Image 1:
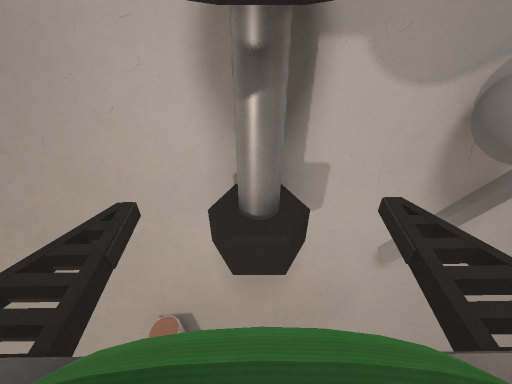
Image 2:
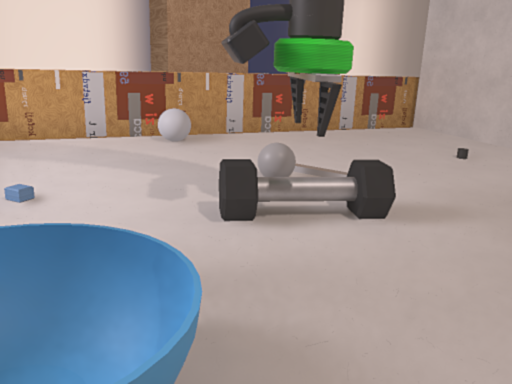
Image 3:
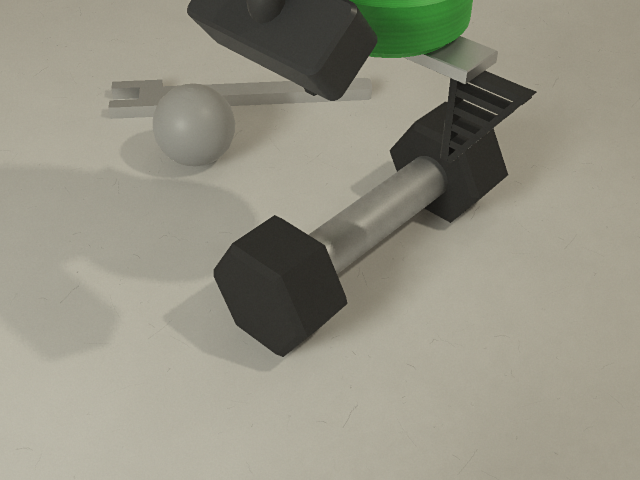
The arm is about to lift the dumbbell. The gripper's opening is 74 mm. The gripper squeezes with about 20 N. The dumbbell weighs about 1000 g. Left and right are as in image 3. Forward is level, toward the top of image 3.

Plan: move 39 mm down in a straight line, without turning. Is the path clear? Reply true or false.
true
